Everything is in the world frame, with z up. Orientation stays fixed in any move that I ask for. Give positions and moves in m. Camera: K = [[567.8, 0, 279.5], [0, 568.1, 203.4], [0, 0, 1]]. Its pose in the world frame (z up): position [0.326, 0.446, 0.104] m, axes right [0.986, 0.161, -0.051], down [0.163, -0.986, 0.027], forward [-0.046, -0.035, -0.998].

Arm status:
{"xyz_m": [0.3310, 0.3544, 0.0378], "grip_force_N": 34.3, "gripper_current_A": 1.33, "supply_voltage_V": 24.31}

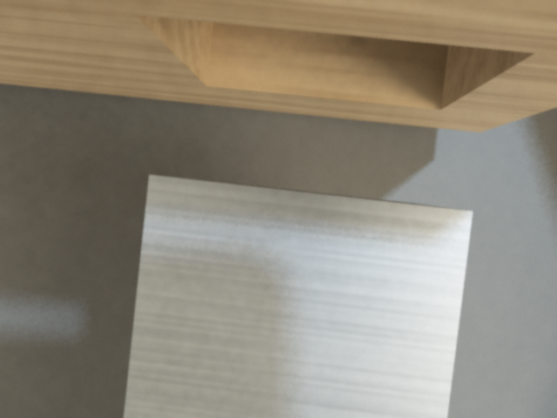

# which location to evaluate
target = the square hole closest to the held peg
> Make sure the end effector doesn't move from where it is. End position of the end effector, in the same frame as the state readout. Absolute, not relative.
[0.3310, 0.3544, 0.0378]
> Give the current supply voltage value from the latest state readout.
24.31 V
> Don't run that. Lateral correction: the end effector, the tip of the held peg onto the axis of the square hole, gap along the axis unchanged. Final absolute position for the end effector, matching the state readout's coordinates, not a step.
[0.3314, 0.3544, 0.0390]
